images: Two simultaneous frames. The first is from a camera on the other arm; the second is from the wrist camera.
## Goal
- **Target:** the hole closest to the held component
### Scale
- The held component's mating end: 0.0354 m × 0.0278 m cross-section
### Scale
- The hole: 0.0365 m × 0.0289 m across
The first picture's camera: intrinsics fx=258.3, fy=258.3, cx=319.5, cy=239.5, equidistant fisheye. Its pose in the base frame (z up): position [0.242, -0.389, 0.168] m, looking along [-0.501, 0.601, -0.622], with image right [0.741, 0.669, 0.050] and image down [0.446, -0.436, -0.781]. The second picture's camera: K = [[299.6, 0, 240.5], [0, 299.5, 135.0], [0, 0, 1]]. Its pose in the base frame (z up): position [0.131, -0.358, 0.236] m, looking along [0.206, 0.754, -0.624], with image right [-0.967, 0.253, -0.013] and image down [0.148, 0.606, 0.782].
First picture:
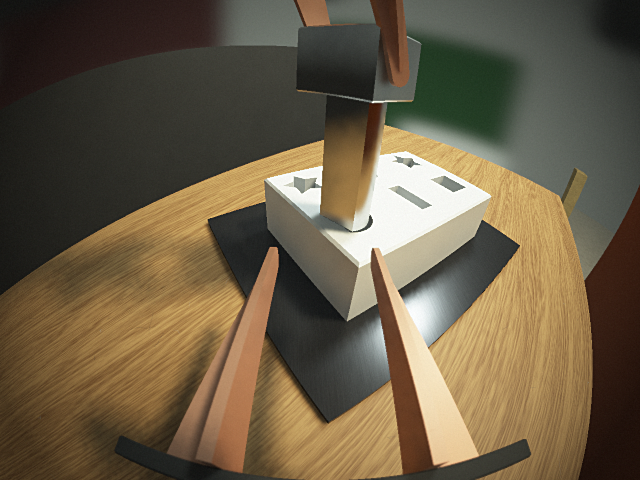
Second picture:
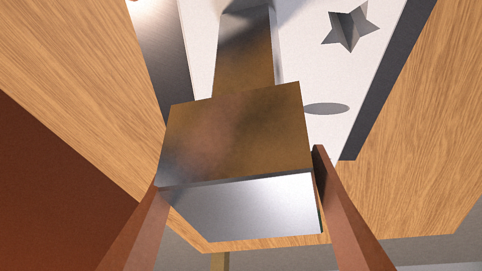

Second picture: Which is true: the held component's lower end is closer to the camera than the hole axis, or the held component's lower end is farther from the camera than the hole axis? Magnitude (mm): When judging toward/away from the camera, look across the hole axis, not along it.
Closer, 5 mm

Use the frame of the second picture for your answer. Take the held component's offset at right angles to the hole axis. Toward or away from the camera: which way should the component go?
Away from the camera

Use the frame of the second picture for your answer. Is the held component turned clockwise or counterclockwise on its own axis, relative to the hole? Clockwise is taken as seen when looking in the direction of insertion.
Counterclockwise

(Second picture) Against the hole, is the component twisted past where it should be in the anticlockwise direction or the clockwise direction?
anticlockwise

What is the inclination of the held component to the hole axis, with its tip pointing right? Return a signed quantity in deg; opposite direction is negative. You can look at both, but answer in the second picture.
0

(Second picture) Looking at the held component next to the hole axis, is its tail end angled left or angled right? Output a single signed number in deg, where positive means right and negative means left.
0
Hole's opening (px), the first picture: [348, 217]
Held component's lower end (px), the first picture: [343, 218]
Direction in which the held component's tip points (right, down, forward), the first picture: [-0.05, 0.78, 0.62]
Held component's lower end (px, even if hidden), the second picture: [248, 23]
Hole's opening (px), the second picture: [248, 29]
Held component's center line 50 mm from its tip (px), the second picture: [248, 76]
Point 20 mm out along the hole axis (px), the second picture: [248, 47]
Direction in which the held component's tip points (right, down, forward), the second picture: [0.01, -0.78, 0.62]
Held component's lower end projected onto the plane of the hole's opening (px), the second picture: [248, 22]
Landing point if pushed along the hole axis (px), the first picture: [343, 219]
